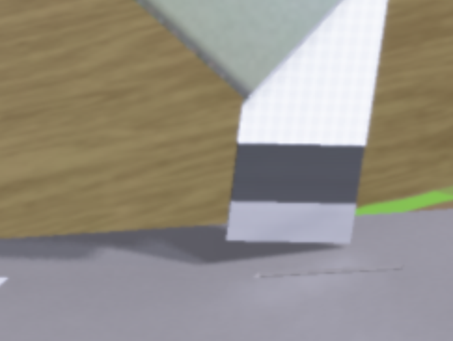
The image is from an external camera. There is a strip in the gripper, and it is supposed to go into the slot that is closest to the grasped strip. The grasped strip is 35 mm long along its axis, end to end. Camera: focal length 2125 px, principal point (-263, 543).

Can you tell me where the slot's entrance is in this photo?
(327, 271)
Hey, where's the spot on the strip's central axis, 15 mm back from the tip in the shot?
(308, 92)
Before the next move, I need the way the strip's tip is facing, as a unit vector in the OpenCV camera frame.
[-0.03, 0.91, 0.41]
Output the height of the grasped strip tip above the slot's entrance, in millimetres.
1.8
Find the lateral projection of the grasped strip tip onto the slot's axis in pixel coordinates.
(326, 253)
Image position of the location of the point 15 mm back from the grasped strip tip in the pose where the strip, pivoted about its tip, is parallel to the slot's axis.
(275, 92)
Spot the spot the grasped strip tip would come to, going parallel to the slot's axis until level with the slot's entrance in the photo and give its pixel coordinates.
(289, 258)
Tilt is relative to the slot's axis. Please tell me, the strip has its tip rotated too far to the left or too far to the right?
Too far to the left.
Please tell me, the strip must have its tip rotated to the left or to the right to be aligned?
To the right.
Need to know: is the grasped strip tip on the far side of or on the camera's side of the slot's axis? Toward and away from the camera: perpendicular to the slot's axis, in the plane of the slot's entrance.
far side
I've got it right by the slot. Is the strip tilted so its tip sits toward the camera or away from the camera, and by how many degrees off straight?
Tip away from the camera, 2°
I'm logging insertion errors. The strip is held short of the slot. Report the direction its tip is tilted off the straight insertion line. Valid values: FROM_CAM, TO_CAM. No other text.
FROM_CAM
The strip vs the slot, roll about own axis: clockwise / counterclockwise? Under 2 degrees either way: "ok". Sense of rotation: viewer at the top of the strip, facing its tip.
counterclockwise
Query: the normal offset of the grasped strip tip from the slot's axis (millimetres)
7.8
